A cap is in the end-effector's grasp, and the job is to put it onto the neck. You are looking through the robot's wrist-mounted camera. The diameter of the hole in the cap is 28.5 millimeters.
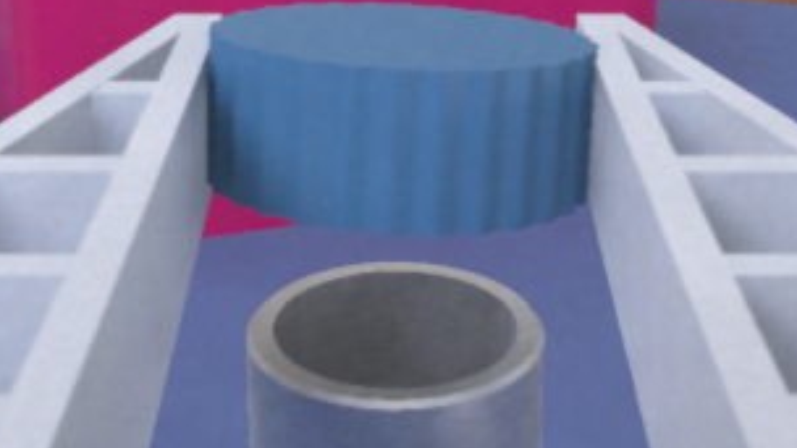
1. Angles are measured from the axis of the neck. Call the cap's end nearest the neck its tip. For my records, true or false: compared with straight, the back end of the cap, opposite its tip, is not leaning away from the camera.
False

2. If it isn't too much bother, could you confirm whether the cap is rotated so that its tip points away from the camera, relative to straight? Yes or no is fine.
No

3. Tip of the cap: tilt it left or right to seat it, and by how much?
Right by 3°

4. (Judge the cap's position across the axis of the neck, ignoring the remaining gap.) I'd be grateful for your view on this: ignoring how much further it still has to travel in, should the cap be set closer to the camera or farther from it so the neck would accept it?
closer

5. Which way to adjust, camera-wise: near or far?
Near.

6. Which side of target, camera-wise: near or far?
Far.
